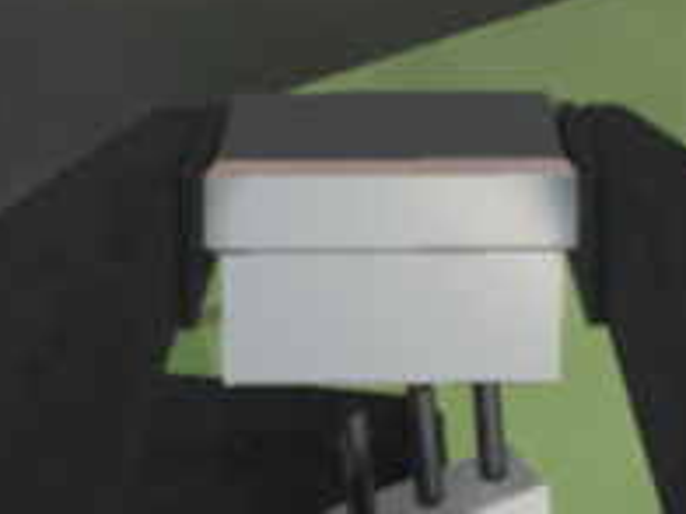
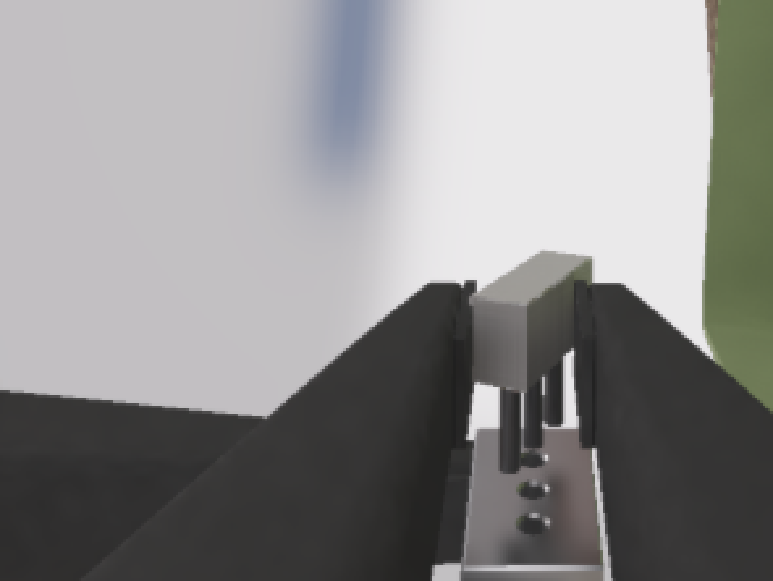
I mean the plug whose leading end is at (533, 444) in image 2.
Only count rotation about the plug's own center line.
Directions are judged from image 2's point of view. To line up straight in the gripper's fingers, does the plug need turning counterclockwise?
Yes
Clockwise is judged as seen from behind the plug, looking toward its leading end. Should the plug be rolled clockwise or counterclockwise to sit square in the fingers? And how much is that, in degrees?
Counterclockwise, 25°
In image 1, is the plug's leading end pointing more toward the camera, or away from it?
Toward
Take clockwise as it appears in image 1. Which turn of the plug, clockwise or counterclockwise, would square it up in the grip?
Clockwise
